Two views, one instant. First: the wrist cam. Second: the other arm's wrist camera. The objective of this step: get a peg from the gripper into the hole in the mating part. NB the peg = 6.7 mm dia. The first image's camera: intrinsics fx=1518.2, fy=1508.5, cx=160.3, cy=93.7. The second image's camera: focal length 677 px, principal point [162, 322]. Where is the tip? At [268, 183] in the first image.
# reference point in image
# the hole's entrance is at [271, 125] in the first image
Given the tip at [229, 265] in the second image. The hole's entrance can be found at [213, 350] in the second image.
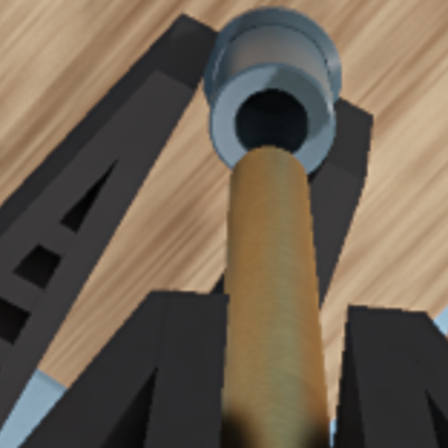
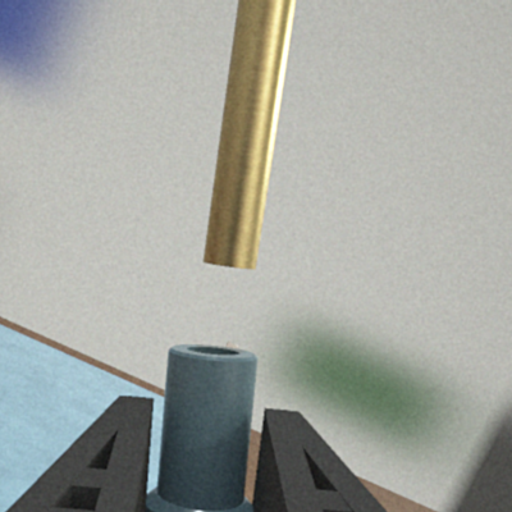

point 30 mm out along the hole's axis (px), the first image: [270, 225]
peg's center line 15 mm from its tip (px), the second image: [246, 142]
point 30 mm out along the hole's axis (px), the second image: [234, 114]
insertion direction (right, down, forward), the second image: [-0.08, 0.99, 0.10]
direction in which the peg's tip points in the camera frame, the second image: [-0.13, 0.98, 0.16]
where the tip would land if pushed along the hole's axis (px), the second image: [221, 353]
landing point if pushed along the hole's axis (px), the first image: [268, 149]
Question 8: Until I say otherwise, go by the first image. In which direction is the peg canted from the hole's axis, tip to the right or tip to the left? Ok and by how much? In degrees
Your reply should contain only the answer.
1° left
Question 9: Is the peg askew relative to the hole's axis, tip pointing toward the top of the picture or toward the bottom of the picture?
up
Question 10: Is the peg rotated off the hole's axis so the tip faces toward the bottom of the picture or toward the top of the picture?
up
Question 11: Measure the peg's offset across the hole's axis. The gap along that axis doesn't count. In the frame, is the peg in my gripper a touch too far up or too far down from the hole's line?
down
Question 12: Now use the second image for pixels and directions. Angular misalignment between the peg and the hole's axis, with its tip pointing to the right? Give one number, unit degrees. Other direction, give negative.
-3
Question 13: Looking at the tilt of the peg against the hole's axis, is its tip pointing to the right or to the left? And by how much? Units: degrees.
3° left
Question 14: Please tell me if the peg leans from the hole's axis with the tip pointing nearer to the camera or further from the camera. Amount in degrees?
3° further
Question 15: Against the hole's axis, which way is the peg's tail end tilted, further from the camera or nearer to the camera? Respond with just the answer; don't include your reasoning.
nearer
